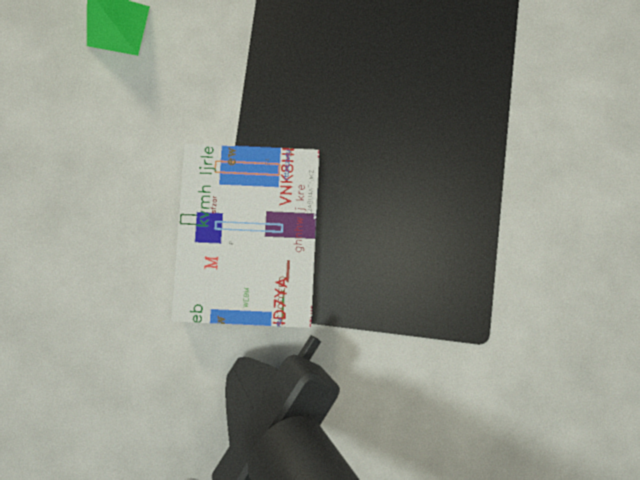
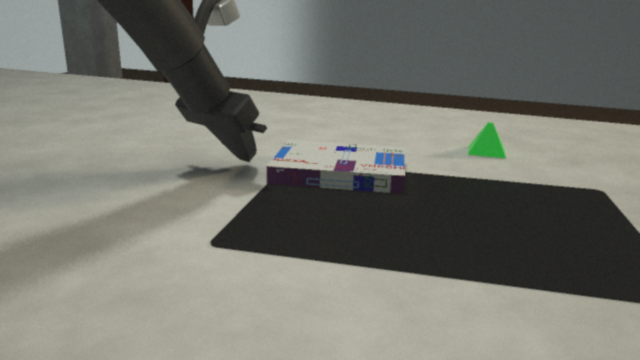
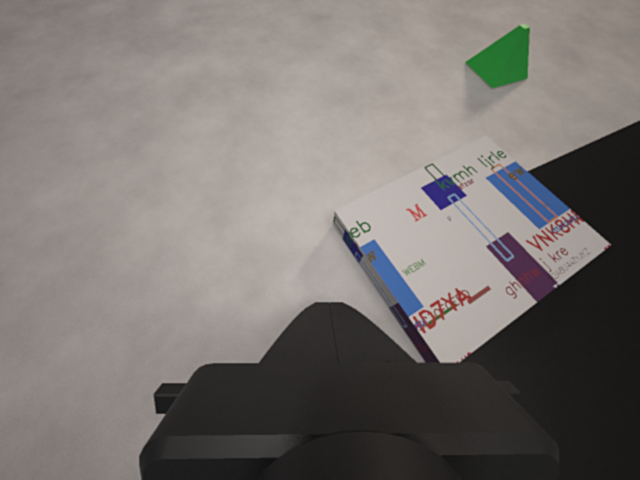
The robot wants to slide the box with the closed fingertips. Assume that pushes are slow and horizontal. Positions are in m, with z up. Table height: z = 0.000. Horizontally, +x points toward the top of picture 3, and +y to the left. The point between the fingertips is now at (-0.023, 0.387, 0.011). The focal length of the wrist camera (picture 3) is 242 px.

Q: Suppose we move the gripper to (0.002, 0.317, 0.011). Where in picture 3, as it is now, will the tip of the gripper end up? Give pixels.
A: (431, 275)

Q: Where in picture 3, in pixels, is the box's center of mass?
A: (462, 233)

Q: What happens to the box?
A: It slides, and turns counterclockwise by about 10° (seen from above).
